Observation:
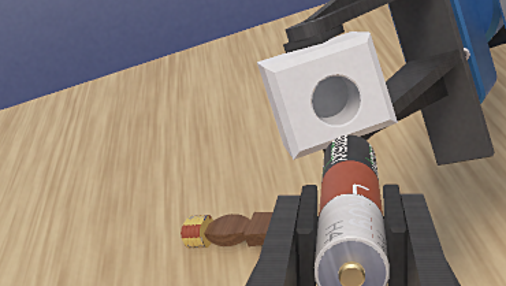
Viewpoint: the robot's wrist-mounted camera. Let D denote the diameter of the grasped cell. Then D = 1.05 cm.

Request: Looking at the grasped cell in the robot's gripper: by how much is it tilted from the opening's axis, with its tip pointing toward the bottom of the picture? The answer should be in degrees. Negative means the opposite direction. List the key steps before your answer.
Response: Tip at x=349, y=159
30 mm back along its center line: x=351, y=226
If it were straight, that would be at x=390, y=196
The difference has a component of 30.4 px toward the bottom of the picture
At about 6.31 px/mm, that's 30.4 / 6.31 = 4.8 mm
Its tail end leans asin(4.8 / 30) = 9° that way, so its tip points toward the top of the picture
Answer: -9
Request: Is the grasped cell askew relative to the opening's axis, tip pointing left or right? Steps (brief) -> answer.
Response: Tip at x=349, y=159
30 mm back along its center line: x=351, y=226
If it were straight, that would be at x=390, y=196
The difference has a component of 38.1 px left
At about 6.16 px/mm, that's 38.1 / 6.16 = 6.2 mm
Its tail end leans asin(6.2 / 30) = 12° that way, so its tip points right
Answer: right
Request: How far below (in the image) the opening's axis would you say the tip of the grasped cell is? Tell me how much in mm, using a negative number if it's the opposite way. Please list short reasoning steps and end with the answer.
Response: Tip at x=349, y=159, opening at x=336, y=100
Gap along the axis ≈ 22.1 mm
Pushed straight in, it lands at x=329, y=140
Its miss has a component of 39.7 px toward the bottom of the picture
Scale that way ≈ 4.28 px/mm
Offset = 39.7 / 4.28 = 9.3 mm
Answer: +9.3
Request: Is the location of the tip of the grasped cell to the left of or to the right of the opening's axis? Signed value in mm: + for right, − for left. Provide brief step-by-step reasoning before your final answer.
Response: Tip at x=349, y=159, opening at x=336, y=100
Gap along the axis ≈ 22.1 mm
Pushed straight in, it lands at x=329, y=140
Its miss has a component of 7.5 px left
Scale that way ≈ 4.21 px/mm
Offset = 7.5 / 4.21 = 1.8 mm
Answer: -1.8
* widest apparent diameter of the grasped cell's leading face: 50 px
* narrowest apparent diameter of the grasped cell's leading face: 47 px
